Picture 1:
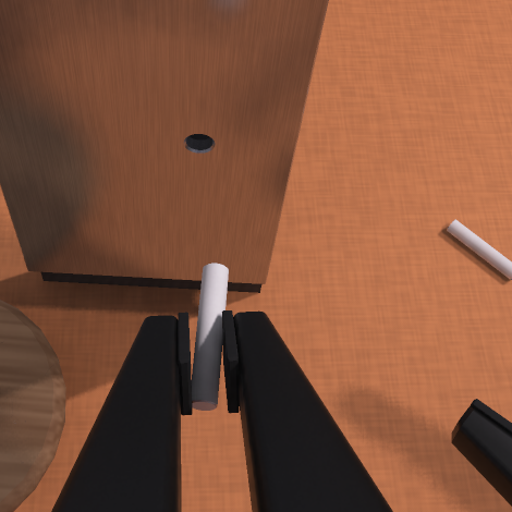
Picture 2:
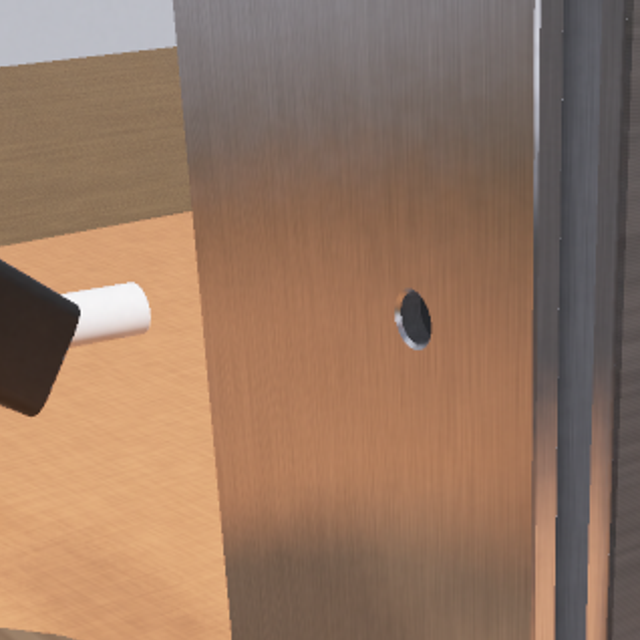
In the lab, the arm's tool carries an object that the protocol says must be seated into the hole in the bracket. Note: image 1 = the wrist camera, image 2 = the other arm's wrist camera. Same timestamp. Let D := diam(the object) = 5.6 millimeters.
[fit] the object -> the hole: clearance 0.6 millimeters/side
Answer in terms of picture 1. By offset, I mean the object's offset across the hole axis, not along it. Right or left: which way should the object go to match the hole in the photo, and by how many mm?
Left, 5.2 mm
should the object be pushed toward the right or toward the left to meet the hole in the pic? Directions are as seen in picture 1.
toward the left
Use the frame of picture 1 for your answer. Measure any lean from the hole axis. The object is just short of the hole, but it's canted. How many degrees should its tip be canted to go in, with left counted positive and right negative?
+3°
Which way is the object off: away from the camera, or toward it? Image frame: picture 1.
toward
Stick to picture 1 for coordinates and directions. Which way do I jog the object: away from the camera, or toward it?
away
